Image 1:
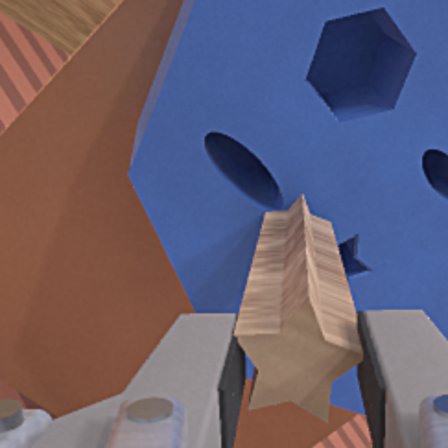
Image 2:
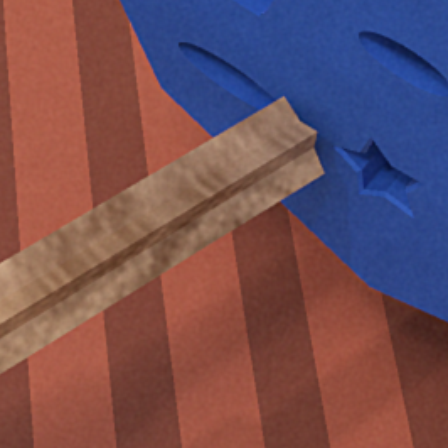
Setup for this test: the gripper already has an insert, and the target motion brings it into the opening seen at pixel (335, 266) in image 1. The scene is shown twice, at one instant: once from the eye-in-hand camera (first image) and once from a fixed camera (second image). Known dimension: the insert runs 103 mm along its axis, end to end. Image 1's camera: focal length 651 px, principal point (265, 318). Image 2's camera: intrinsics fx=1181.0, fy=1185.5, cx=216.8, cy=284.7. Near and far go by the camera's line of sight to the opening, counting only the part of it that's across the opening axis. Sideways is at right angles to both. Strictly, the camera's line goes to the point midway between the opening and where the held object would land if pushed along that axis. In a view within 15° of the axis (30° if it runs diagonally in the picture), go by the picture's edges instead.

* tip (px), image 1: (296, 227)
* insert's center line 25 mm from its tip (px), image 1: (296, 246)
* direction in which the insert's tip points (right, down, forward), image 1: [0.04, -0.32, 0.95]
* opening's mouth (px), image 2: (379, 176)
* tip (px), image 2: (298, 136)
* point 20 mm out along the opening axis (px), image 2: (325, 240)
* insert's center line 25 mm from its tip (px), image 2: (206, 192)
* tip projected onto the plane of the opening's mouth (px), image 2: (306, 127)
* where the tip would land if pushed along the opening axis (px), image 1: (295, 223)
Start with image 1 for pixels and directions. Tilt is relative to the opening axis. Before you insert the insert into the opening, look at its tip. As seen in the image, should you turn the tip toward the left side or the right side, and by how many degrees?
The left side, 3 degrees
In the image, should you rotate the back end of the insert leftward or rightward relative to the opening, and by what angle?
Rightward, 3°
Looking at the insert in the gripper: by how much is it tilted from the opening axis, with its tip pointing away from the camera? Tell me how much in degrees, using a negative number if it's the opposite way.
16
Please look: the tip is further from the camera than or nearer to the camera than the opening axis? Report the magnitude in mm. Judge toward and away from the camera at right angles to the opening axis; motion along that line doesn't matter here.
nearer, 18.7 mm
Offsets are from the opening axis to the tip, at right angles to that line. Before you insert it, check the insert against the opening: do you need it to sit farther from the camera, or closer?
Farther
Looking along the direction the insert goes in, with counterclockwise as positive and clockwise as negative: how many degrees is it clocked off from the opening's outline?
21°
